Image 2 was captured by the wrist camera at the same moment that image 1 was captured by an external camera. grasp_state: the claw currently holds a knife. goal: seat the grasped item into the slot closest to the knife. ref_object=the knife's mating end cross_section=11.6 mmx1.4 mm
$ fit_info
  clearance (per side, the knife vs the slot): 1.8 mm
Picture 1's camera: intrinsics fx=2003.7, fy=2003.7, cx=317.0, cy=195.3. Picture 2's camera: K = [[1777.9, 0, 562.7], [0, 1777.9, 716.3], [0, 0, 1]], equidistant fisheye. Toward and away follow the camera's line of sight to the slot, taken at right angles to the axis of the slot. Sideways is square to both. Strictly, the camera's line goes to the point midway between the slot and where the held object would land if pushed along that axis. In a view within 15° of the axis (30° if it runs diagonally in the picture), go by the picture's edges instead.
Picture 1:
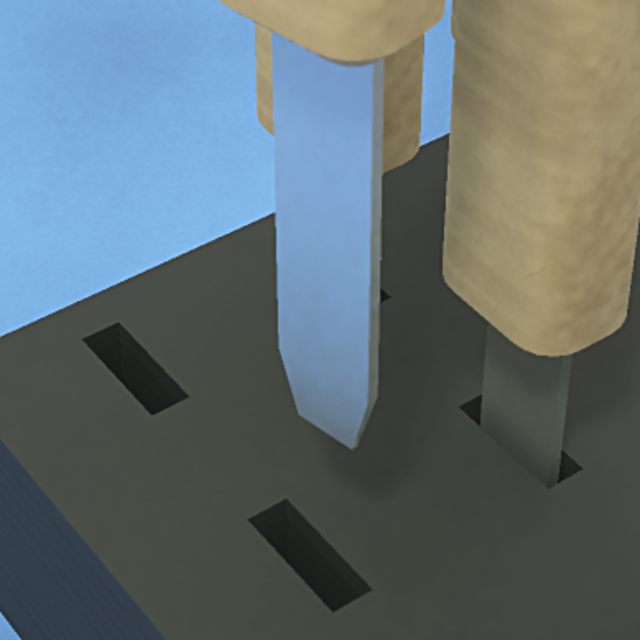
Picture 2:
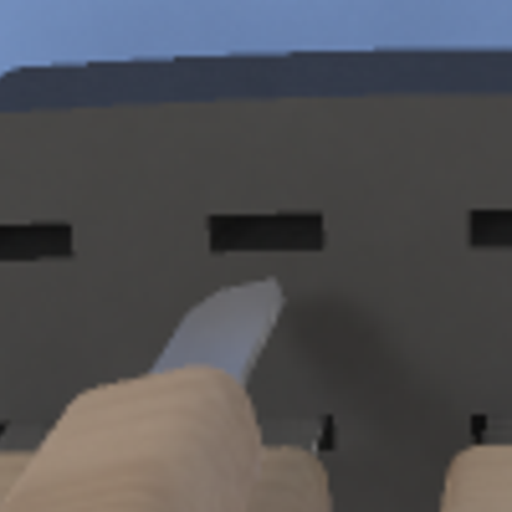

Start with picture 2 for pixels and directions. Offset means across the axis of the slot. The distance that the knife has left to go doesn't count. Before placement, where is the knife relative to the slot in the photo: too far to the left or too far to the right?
It's too far to the right.

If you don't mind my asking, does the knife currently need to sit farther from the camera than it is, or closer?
closer

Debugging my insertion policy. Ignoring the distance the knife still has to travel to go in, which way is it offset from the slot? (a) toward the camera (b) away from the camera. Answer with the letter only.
b

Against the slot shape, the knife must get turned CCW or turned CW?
CW

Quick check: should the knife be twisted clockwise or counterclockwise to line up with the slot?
clockwise

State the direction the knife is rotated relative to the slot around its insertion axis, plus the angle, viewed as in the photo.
counterclockwise, 11°
